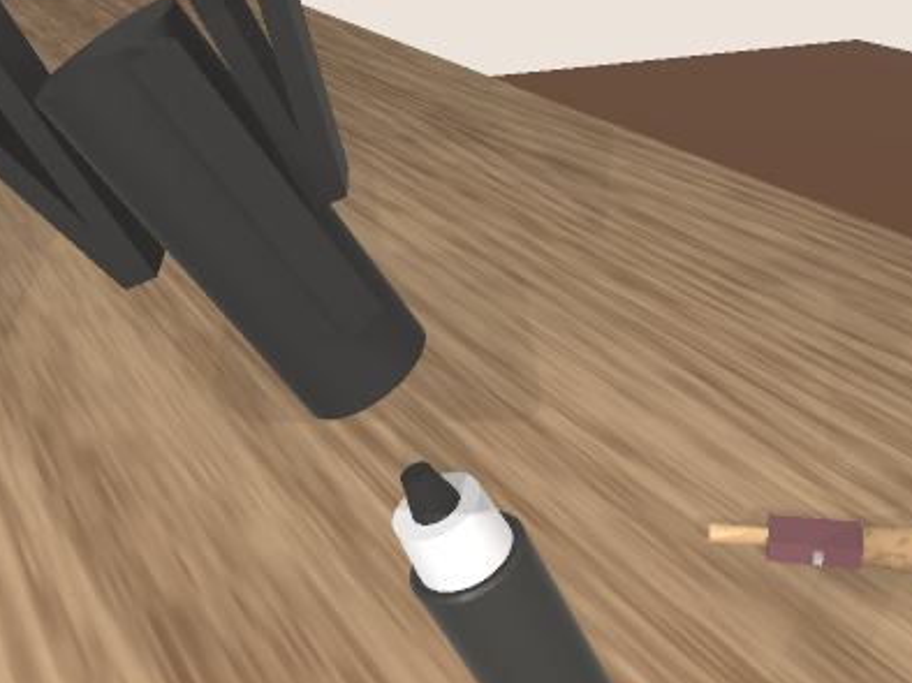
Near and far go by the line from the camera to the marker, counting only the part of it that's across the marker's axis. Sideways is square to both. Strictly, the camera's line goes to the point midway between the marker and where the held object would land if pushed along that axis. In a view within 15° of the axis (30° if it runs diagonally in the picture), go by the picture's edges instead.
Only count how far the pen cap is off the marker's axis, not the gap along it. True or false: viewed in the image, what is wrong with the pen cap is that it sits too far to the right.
True
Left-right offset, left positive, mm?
-1.6 mm
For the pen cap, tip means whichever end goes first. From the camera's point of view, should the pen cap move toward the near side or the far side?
Toward the near side.
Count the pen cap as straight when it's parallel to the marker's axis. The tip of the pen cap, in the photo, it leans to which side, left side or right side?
right
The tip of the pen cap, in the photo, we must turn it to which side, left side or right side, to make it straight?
left
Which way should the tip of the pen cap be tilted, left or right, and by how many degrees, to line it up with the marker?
Left, 7 degrees
